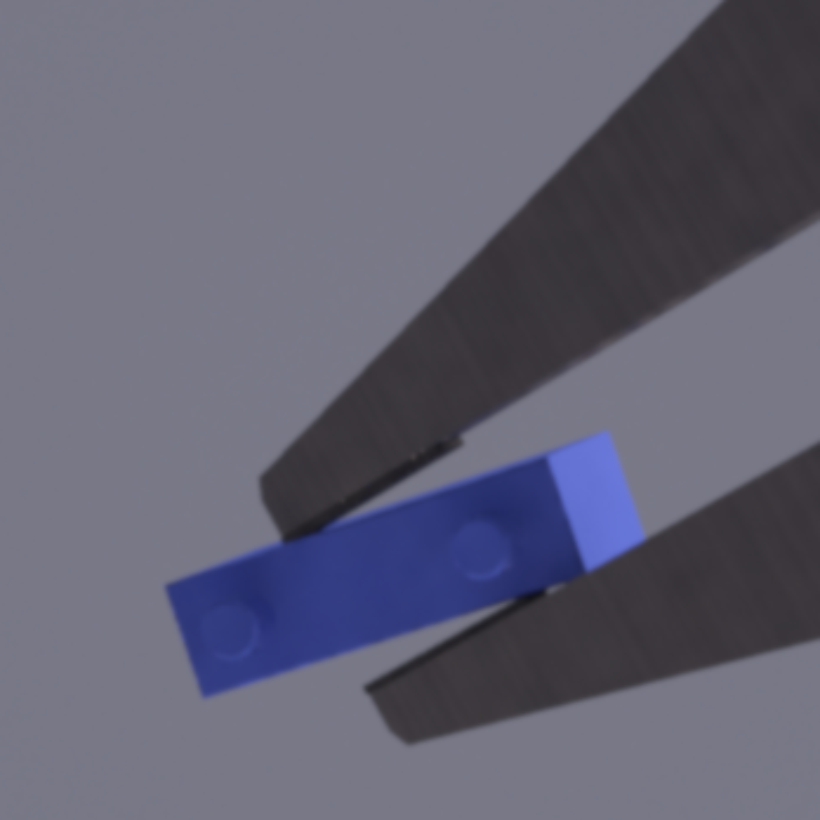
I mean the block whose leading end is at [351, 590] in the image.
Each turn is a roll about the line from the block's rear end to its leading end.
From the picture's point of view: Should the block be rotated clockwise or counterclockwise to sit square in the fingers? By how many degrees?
Counterclockwise, 11 degrees
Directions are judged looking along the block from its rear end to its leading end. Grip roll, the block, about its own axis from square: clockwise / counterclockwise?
Counterclockwise
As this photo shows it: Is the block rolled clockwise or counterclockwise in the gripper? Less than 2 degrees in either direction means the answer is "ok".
Clockwise
